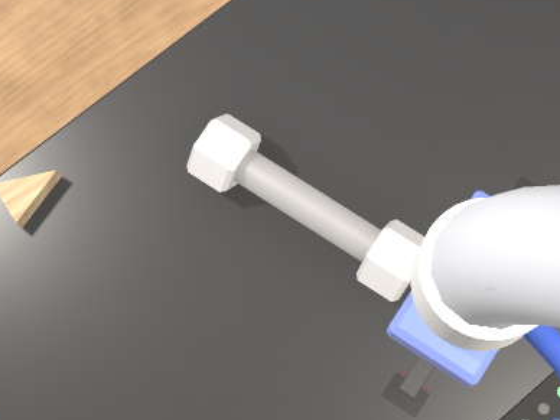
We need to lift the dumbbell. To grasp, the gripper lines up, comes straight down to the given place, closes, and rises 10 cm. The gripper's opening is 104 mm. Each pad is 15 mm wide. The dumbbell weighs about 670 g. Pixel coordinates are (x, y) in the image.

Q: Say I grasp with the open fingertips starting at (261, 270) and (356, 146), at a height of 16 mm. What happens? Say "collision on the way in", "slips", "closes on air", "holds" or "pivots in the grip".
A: holds
